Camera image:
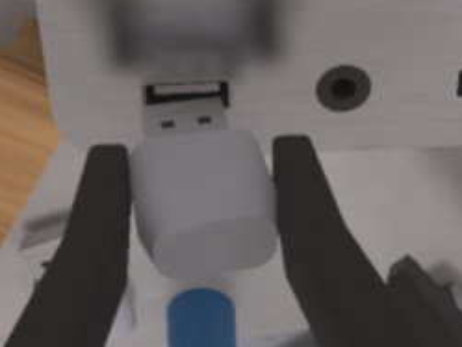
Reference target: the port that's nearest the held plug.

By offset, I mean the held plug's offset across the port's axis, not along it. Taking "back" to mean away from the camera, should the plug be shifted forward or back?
forward
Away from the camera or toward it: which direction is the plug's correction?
Toward the camera.
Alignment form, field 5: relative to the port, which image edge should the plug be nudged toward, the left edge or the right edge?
Right edge
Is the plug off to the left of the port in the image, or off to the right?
It's off to the left.
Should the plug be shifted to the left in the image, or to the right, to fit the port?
It should be shifted to the right.
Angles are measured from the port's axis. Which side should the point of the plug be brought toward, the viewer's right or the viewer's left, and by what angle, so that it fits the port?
The viewer's right, 8°
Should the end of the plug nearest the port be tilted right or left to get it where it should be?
right
